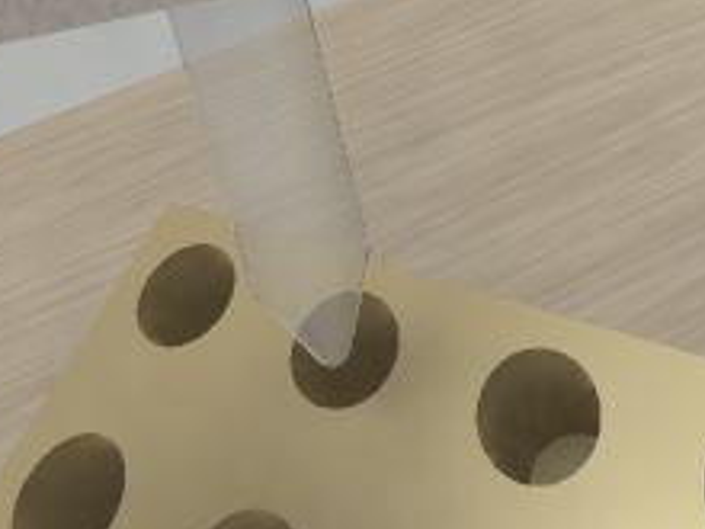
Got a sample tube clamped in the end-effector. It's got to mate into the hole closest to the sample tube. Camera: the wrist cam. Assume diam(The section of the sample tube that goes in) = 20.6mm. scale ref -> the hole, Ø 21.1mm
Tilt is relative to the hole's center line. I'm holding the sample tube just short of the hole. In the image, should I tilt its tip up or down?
Up
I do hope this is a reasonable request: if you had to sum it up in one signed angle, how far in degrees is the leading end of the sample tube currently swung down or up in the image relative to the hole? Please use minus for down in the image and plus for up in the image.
-30°
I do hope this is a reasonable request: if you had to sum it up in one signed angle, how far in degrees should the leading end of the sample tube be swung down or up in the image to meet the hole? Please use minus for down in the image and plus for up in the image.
+30°
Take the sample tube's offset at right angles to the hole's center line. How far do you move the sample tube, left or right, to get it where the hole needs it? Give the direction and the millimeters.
2 mm left
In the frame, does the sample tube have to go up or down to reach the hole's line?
It has to go up in the frame.
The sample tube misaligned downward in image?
Yes
